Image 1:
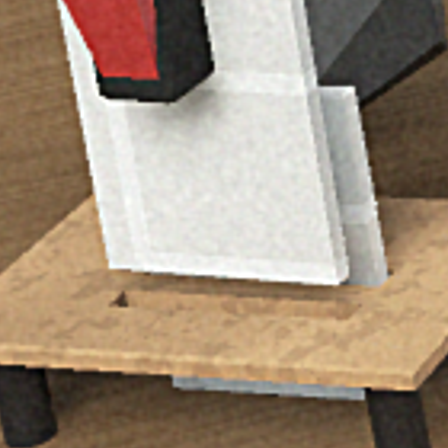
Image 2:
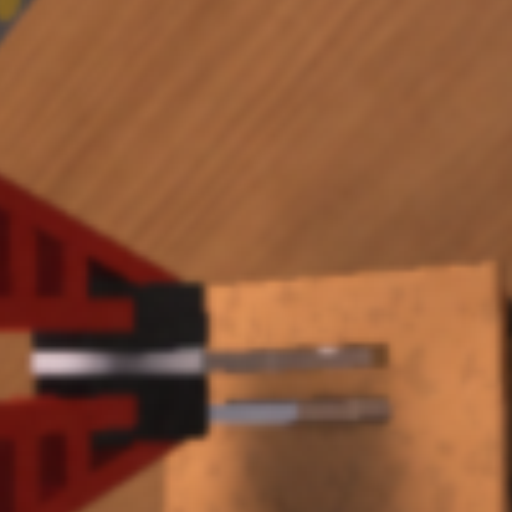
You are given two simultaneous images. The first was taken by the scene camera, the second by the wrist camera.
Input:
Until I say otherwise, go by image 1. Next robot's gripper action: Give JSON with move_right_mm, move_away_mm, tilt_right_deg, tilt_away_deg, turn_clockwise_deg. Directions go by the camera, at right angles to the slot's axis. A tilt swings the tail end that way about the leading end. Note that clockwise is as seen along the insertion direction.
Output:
{"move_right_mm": 0.0, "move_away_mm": 0.0, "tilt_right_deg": -1, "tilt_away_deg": -1, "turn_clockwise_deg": -2}
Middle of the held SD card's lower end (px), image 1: (228, 273)
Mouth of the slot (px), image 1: (235, 304)
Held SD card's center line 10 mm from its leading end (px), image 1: (211, 174)
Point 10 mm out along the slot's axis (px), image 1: (215, 208)
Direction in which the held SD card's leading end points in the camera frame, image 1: [0.08, 0.94, 0.33]
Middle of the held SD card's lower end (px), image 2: (288, 358)
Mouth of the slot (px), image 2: (303, 358)
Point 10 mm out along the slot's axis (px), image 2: (255, 357)
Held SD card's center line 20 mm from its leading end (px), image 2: (184, 361)
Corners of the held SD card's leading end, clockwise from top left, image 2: (210, 350), (371, 348), (371, 366), (211, 367)
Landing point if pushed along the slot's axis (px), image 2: (303, 358)
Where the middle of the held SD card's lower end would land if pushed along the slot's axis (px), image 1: (235, 304)
